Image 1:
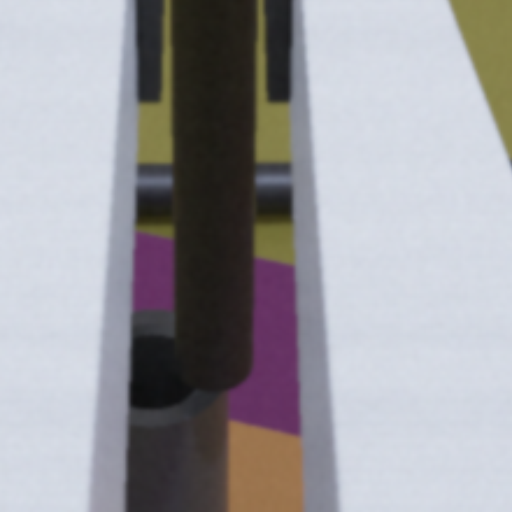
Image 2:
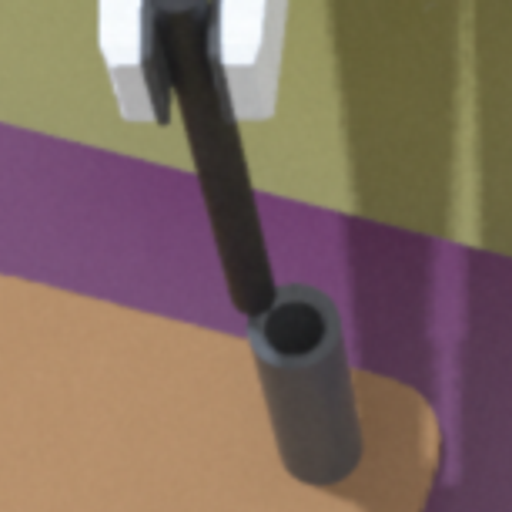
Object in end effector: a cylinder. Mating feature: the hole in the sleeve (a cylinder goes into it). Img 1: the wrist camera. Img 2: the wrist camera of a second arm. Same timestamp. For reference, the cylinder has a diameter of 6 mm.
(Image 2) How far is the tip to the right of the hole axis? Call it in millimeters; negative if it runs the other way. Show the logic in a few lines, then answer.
Tip at (254, 298), hole at (293, 325)
Gap along the axis ≈ 2.3 mm
Pushed straight in, it lands at (256, 307)
Its miss has a component of 31.8 px to the left
Scale that way ≈ 7.75 px/mm
Offset = 31.8 / 7.75 = 4.1 mm
Answer: -4.1
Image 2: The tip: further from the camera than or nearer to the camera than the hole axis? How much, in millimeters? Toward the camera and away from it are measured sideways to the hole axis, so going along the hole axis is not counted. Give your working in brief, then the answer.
Image 2: tip at (254, 298), hole at (293, 325)
Image 1: tip at (214, 370), hole at (151, 366)
Let g be the gap along the axis, d the offset away from image 2's camera, and s the offset to the right in image 2
s ≈ -4.1 mm
In image 2 it looks 4.3 mm out along the axis: 0.5 g + 0.87 d + 0.01 s = 4.3
In image 1 it looks -0.5 mm out along the axis: 0.69 g - 0.71 d - 0.14 s = -0.5
Solving: g = 2.2 mm, d = 3.7 mm
Answer: further, 3.7 mm
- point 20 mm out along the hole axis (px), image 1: (147, 172)
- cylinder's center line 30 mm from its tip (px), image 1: (214, 64)
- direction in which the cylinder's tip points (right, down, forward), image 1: [0.00, 0.85, 0.53]
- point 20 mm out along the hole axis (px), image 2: (274, 242)
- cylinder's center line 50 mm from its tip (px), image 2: (194, 59)
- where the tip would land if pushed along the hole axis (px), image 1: (214, 391)
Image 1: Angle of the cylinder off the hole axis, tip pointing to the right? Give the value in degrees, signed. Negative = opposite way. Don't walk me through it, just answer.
0
